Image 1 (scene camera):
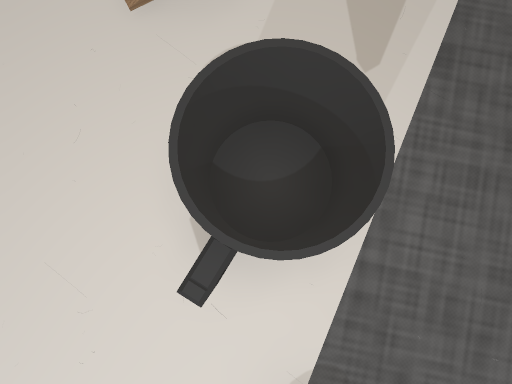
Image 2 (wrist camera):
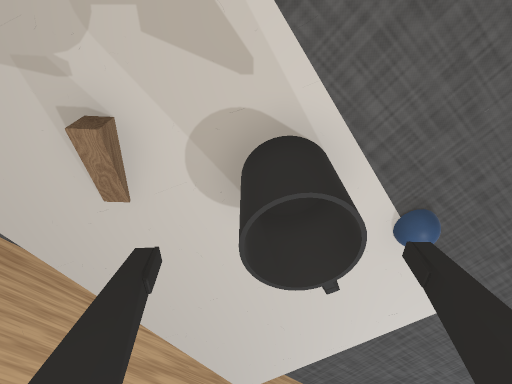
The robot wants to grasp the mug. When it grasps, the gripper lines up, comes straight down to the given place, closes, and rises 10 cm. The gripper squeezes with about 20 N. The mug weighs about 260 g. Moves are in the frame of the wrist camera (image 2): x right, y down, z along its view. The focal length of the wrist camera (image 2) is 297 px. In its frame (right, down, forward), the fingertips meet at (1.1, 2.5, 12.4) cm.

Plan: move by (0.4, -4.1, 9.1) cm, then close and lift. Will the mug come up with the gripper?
No

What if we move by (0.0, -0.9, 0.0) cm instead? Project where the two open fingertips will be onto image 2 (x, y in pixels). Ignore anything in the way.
(161, 231) and (404, 226)
